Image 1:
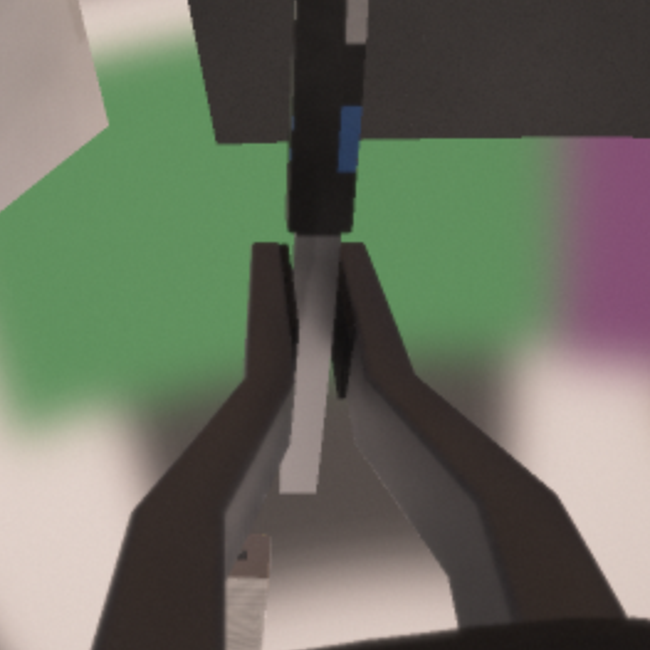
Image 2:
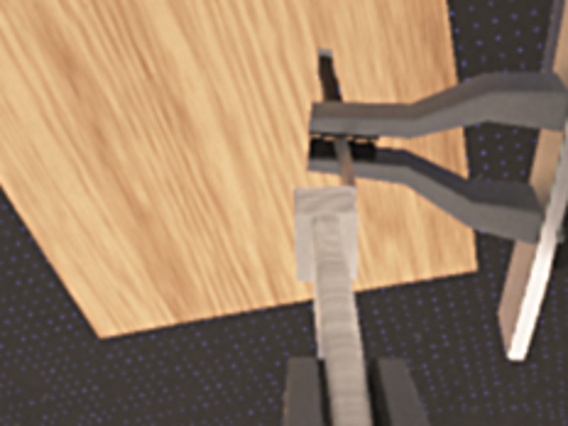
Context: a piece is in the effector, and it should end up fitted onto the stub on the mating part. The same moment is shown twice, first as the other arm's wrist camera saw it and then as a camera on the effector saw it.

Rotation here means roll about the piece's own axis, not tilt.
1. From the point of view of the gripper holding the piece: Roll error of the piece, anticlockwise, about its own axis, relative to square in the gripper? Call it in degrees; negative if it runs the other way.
4
